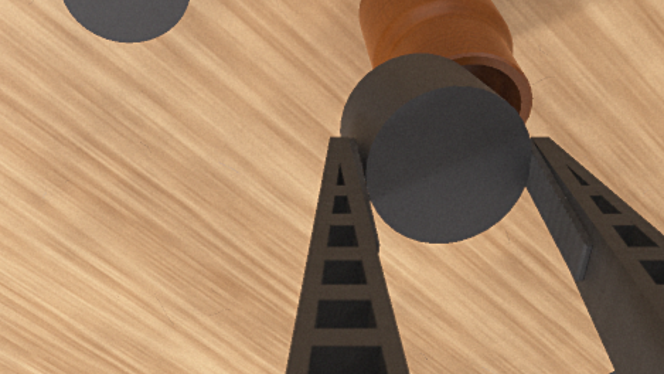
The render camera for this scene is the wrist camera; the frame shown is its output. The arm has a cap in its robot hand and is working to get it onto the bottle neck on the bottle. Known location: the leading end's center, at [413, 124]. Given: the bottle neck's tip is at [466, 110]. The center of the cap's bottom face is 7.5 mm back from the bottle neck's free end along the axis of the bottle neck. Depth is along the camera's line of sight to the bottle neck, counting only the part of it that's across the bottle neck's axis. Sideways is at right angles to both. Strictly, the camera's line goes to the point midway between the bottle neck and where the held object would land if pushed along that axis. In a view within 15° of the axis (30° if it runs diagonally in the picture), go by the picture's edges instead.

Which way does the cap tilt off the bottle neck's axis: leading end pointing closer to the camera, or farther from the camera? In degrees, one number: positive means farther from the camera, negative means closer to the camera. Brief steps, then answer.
Leading end at [413, 124]
20 mm back along its center line: [441, 157]
If it were straight, that would be at [430, 175]
The difference has a component of 10.8 px closer to the camera
At about 3.38 px/mm, that's 10.8 / 3.38 = 3.2 mm
Its rear end leans asin(3.2 / 20) = 9° that way, so its leading end points farther from the camera
Final answer: 9

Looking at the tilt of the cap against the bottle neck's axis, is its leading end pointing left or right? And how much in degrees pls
Left, 11°

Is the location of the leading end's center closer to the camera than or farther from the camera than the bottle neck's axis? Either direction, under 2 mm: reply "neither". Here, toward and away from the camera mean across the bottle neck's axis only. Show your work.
Leading end at [413, 124], bottle neck at [466, 110]
Gap along the axis ≈ 7.5 mm
Pushed straight on, it lands at [407, 108]
Its miss has a component of 22.0 px closer to the camera
Scale that way ≈ 3.06 px/mm
Offset = 22.0 / 3.06 = 7.2 mm
Final answer: Closer
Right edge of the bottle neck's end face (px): [528, 88]
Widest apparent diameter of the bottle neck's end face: 130 px
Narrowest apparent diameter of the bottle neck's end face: 101 px
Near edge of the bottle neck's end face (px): [448, 61]
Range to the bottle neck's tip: 21.0 cm
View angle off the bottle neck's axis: 38°
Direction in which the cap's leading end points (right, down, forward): [-0.11, -0.26, 0.96]
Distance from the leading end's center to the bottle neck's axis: 15.7 mm
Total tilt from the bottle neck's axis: 15°
